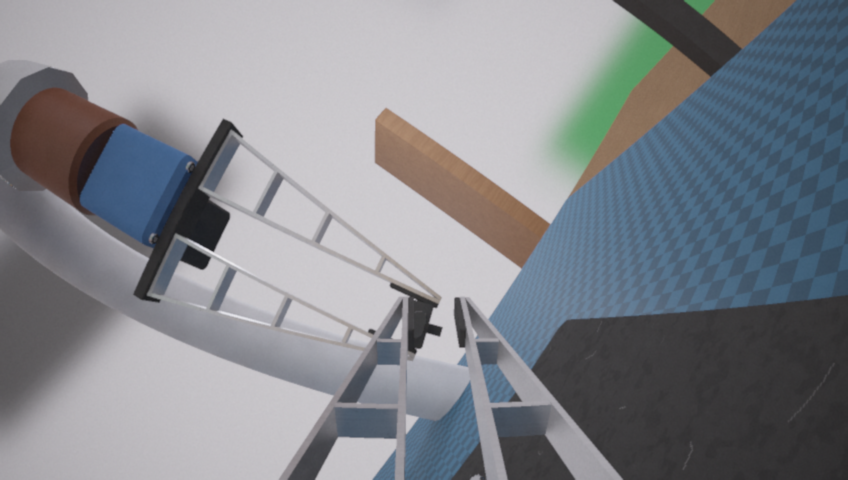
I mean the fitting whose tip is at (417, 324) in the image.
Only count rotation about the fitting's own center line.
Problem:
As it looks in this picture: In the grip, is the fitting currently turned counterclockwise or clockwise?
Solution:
counterclockwise

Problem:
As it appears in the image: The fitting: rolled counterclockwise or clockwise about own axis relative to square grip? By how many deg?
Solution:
counterclockwise, 9°

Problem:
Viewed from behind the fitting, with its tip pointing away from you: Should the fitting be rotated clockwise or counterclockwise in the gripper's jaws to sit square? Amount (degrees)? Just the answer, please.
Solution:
counterclockwise, 9°

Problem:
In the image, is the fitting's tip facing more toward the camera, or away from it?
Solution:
toward
